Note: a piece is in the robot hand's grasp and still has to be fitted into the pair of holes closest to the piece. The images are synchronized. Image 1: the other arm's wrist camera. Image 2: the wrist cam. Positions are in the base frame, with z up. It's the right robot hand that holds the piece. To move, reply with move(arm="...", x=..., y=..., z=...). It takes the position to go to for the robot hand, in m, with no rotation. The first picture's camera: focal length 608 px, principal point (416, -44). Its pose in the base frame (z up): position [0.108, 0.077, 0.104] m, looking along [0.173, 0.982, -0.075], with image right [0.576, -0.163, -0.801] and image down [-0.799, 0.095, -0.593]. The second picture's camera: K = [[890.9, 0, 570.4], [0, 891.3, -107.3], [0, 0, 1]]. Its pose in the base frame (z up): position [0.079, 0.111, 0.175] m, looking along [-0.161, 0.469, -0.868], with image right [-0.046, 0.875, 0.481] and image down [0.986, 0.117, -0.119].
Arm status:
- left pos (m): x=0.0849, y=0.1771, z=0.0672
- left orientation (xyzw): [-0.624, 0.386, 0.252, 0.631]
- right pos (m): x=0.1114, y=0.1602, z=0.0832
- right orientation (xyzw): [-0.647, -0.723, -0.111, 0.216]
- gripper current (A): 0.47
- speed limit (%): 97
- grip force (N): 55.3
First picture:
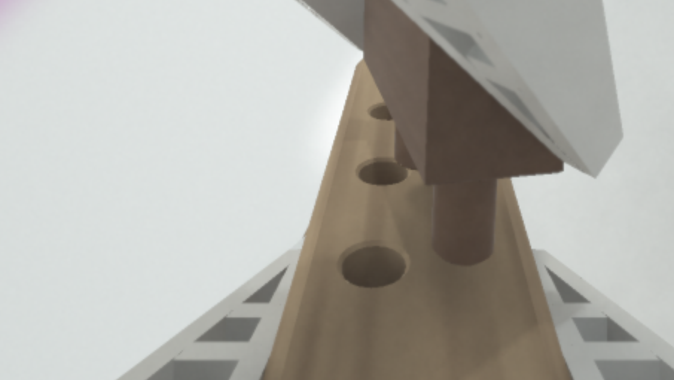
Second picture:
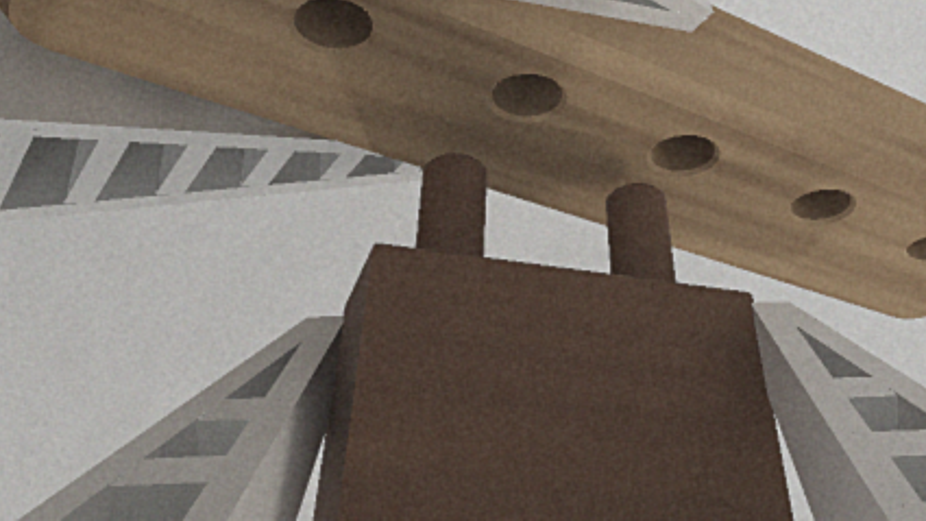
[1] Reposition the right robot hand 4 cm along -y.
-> move(arm="right", x=0.1114, y=0.1202, z=0.0832)
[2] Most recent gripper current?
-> 0.47 A
